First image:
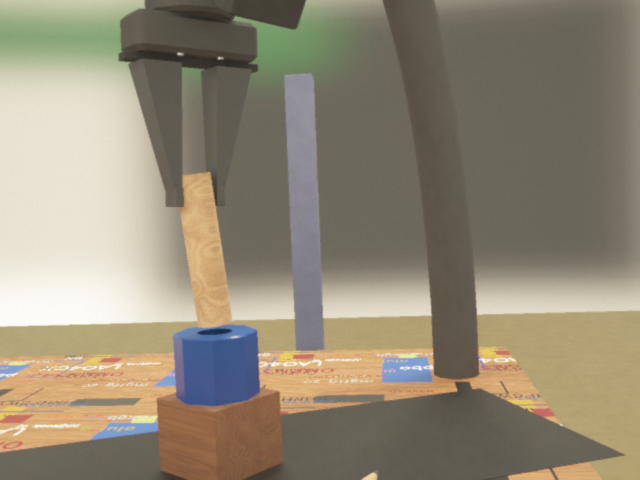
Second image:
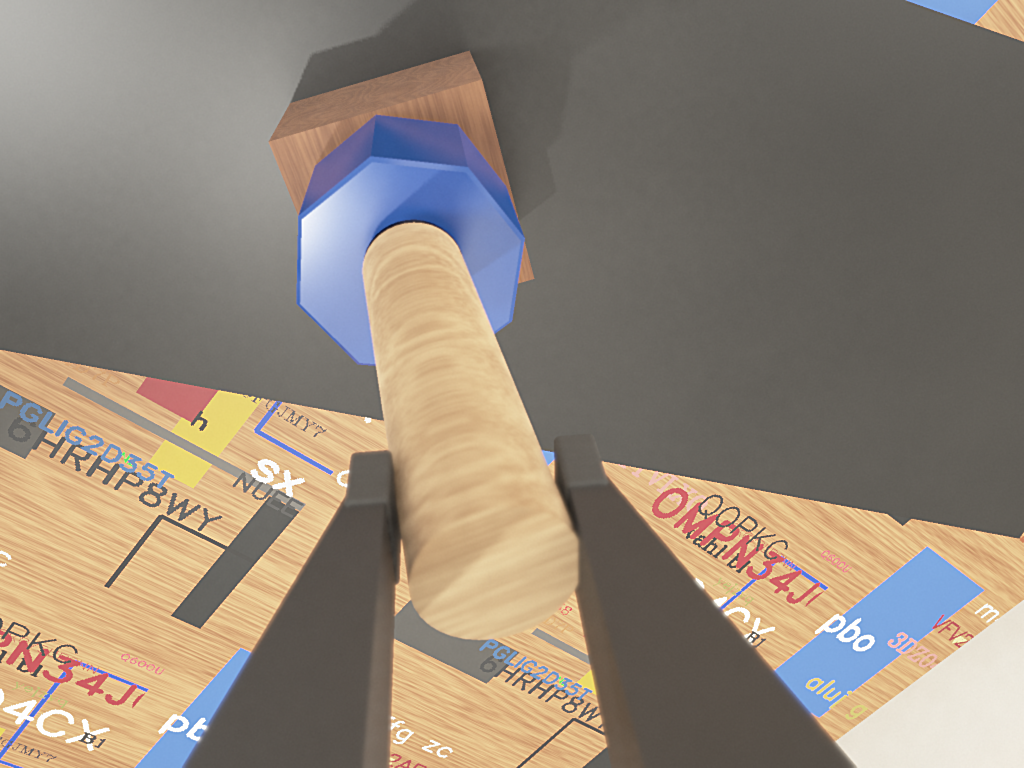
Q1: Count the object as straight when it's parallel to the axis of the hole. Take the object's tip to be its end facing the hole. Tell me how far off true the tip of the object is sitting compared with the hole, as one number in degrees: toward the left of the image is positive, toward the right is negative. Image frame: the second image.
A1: 6°
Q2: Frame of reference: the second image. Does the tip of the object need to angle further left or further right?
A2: Further right
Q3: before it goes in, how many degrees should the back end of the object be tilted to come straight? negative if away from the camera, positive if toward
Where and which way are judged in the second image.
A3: +2°
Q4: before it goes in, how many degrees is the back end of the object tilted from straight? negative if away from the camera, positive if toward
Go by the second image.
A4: -2°
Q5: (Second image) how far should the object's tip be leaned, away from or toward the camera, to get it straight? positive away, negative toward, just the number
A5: +2°
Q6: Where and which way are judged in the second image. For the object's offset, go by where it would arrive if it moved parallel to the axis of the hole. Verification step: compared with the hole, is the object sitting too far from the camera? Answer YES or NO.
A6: NO
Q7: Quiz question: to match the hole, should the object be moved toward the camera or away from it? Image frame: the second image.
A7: Away from it
